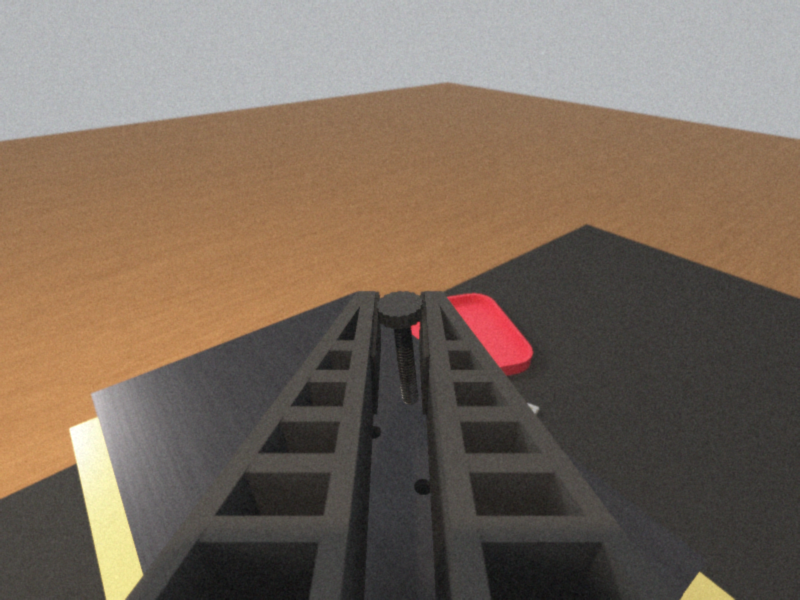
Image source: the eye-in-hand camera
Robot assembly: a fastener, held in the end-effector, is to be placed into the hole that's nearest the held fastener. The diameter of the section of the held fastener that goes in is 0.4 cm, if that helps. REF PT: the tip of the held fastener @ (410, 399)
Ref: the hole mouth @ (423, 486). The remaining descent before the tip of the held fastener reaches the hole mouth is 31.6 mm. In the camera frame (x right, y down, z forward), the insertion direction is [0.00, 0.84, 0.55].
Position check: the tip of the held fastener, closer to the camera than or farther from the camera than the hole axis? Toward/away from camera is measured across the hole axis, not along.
farther
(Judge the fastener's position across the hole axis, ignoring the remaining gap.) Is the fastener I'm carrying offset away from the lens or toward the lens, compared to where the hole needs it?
It's offset away from the lens.
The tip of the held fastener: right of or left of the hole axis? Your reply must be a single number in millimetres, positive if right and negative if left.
-3.9
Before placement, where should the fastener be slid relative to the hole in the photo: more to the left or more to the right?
It should be slid more to the right.
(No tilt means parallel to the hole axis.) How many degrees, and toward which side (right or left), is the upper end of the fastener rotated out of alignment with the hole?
5° to the left
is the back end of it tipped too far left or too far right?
left
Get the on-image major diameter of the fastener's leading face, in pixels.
16
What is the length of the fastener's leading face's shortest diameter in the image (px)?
12
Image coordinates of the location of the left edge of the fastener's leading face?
(402, 399)
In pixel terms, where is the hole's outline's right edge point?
(432, 487)
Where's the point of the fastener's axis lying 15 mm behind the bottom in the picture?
(404, 349)
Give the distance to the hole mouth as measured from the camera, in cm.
13.4 cm
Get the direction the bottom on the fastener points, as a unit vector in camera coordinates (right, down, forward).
[0.09, 0.84, 0.54]
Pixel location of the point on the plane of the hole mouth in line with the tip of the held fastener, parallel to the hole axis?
(408, 482)
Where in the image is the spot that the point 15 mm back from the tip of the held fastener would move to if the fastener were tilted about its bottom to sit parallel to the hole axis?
(411, 349)
